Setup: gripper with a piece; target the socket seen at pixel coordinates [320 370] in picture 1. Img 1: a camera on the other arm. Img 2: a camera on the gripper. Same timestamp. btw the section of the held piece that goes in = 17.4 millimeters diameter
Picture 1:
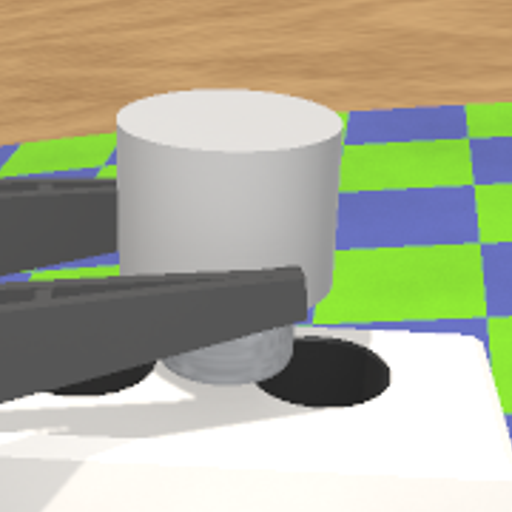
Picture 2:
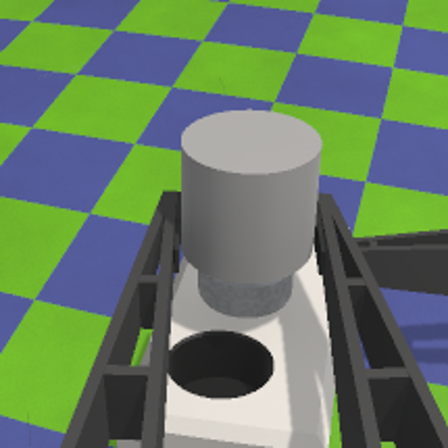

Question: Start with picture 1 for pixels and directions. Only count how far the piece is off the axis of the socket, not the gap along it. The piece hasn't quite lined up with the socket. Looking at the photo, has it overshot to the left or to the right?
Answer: It has overshot to the left.

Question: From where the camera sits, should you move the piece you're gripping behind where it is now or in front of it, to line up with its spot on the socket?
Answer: Behind

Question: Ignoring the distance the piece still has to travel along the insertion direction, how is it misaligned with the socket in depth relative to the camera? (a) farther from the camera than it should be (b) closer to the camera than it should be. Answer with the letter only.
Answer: b
